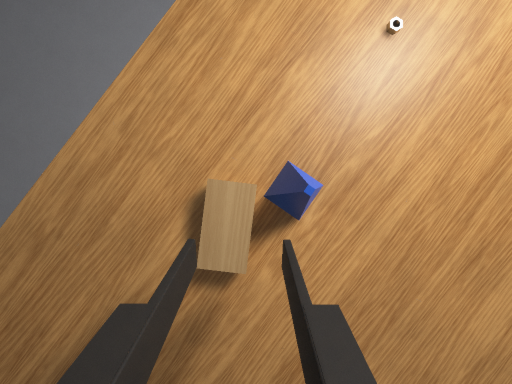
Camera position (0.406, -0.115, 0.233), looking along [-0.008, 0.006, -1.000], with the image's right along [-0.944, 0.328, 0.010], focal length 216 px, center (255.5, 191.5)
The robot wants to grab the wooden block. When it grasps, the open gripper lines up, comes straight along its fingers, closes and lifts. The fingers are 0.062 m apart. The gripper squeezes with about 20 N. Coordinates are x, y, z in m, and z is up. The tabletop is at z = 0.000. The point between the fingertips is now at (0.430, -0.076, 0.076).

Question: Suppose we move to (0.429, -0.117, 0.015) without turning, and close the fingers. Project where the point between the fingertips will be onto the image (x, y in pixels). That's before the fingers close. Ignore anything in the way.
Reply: (231, 196)

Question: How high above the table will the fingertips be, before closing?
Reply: 0.015 m

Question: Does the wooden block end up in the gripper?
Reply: Yes.
